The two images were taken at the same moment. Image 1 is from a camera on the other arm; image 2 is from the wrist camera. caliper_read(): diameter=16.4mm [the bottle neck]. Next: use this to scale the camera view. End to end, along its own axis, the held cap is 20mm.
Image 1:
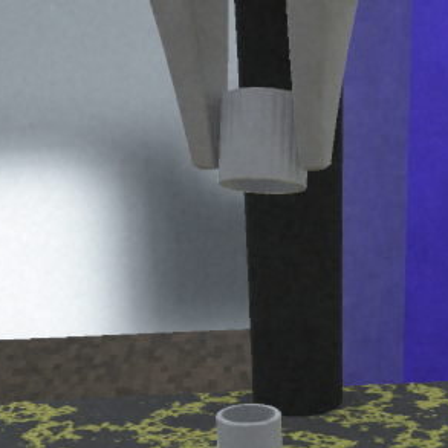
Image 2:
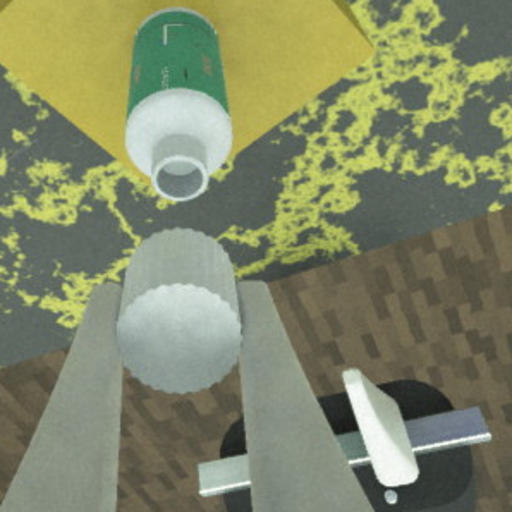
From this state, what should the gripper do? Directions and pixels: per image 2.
Swing the held cap's rear end 16° away from the camera, pivoting on its leading end. Move the held cap 1 mm right and 17 mm away from the camera. Then slide it straight on.
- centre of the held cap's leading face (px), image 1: (262, 186)
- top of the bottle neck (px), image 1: (248, 413)
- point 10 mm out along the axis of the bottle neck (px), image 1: (246, 375)
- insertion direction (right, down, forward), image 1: [0.02, 0.93, 0.38]
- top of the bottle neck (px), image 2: (179, 179)
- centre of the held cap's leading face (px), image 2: (179, 277)
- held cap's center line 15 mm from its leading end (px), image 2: (179, 321)
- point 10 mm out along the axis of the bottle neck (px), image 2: (180, 202)
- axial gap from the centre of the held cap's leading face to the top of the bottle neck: 53 mm
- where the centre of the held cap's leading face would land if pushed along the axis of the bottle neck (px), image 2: (176, 128)
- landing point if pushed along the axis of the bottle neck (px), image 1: (268, 392)

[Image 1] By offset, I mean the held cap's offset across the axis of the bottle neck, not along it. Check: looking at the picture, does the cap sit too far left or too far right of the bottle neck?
Too far right

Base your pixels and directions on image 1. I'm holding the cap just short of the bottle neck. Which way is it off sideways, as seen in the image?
Right.

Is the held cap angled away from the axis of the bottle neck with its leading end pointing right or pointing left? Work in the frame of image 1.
left
